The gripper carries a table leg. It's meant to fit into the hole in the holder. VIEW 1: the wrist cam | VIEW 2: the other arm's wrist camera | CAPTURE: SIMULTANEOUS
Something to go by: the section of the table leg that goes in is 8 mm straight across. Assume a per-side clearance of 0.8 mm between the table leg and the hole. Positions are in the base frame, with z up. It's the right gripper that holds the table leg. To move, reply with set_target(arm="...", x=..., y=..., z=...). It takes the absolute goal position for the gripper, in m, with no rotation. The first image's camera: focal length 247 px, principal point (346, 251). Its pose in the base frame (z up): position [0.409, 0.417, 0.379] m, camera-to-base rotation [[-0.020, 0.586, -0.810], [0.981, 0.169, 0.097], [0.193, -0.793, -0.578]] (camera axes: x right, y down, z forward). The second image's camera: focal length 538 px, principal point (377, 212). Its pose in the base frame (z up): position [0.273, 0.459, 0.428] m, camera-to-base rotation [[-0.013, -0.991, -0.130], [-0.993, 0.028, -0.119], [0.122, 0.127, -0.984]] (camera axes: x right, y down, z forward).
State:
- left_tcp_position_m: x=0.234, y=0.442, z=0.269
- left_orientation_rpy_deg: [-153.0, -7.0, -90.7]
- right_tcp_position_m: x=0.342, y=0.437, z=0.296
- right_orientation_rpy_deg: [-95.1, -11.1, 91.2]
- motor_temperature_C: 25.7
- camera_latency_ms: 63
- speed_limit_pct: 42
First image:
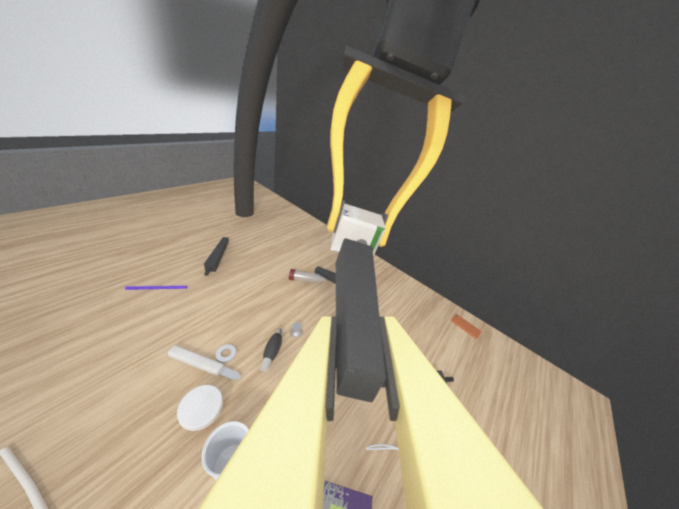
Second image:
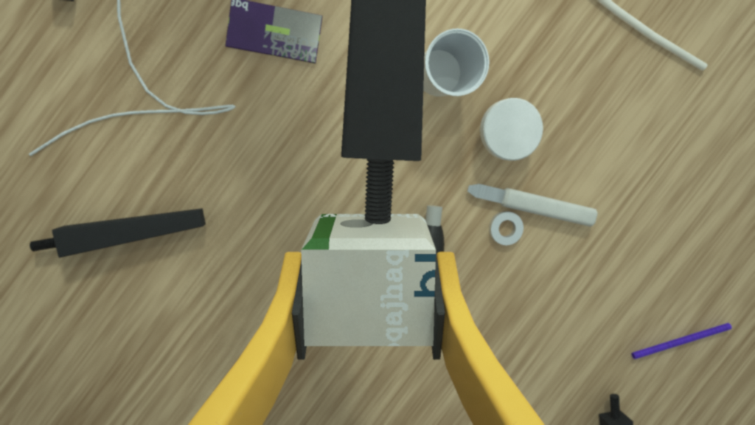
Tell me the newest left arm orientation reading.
[-153.0, -7.0, -90.7]
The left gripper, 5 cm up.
set_target(arm="left", x=0.234, y=0.442, z=0.319)
